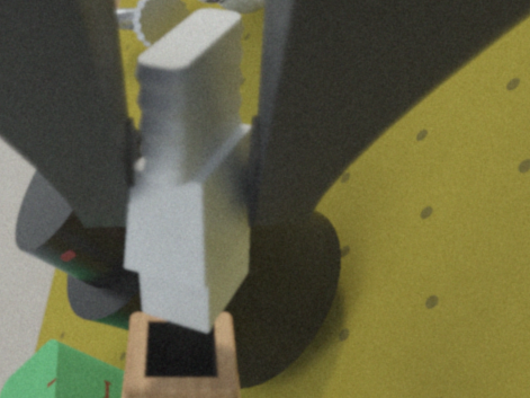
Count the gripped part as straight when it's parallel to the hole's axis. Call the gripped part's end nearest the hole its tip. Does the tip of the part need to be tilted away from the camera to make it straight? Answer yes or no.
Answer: no

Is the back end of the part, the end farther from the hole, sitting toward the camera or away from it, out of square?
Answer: Toward the camera

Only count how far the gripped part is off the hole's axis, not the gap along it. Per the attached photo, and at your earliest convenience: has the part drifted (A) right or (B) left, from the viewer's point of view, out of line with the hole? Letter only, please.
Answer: A

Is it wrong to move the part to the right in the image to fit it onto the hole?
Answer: Yes

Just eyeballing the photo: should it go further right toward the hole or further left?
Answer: It should go further left.

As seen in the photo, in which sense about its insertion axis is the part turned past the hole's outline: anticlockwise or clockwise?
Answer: clockwise

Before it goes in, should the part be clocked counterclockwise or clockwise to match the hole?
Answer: counterclockwise

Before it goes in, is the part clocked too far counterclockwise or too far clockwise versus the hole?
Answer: clockwise

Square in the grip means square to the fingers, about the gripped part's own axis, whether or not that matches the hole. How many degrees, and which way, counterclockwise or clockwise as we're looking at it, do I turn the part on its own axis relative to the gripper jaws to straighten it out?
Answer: 25.0 degrees counterclockwise

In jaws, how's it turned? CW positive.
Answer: +25.0°
